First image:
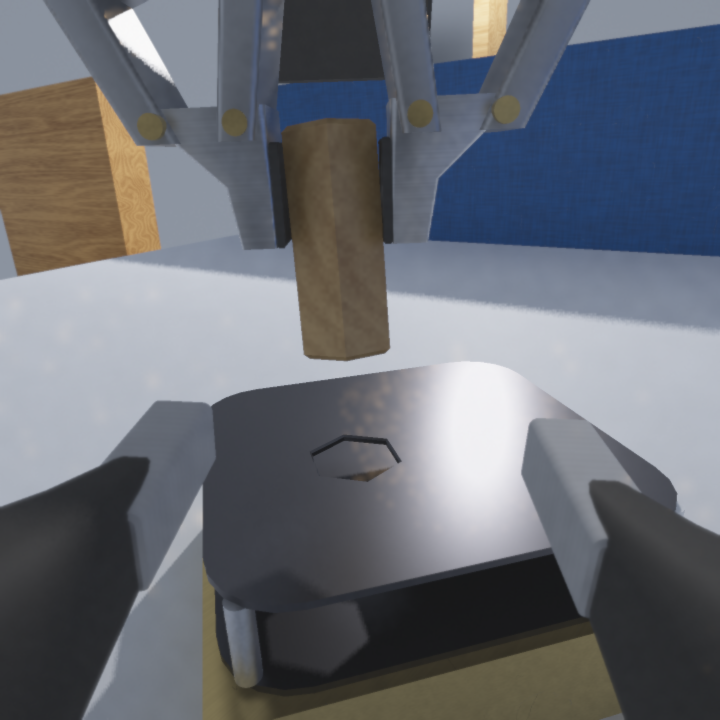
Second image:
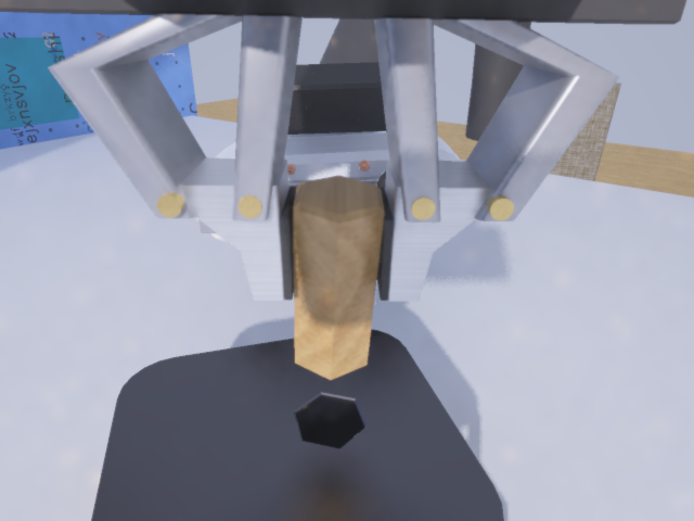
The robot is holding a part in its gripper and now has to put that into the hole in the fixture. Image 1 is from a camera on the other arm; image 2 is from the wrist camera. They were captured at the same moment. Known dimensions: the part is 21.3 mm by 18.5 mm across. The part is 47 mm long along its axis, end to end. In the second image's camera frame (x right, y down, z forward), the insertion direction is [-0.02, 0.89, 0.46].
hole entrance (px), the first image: (354, 456)
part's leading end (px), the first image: (348, 351)
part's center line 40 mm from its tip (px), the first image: (332, 162)
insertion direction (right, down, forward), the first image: [0.04, 0.94, 0.35]
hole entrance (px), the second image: (329, 418)
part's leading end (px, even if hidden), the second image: (331, 351)
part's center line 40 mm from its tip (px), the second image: (337, 221)
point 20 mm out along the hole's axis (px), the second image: (329, 365)
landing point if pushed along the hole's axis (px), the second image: (331, 422)
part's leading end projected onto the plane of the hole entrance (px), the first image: (353, 453)
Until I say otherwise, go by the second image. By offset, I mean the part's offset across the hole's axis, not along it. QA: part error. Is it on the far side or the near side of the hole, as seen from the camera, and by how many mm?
Near side, 1.3 mm
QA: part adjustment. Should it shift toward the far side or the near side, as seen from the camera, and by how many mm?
Far side, 1.3 mm
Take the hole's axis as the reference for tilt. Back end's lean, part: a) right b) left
a
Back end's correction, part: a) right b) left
b
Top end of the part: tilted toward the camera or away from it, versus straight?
Toward
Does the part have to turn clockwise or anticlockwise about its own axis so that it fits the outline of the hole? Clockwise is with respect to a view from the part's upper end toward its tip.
anticlockwise
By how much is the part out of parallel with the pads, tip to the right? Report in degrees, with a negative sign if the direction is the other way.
-2
